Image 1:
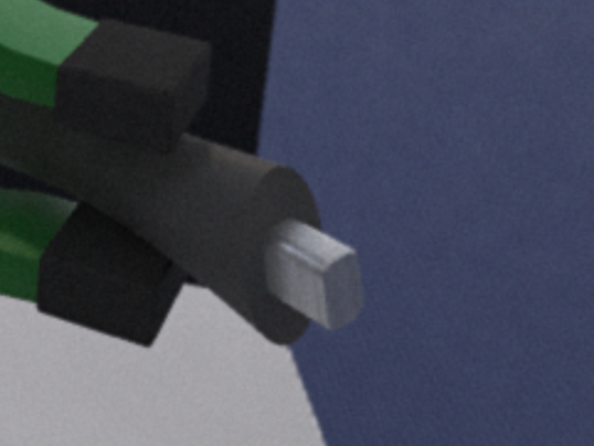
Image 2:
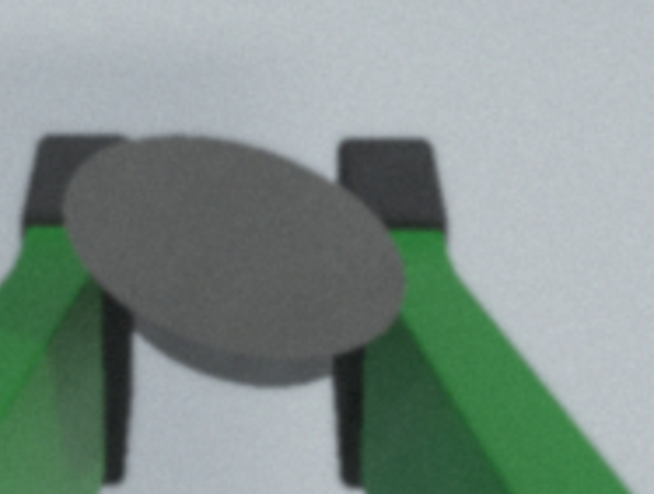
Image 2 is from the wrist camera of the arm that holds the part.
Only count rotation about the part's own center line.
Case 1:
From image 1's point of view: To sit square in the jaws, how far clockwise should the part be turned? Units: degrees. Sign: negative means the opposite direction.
17

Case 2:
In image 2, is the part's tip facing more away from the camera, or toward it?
Away

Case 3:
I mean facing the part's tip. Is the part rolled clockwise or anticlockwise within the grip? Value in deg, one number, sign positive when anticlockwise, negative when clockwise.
17
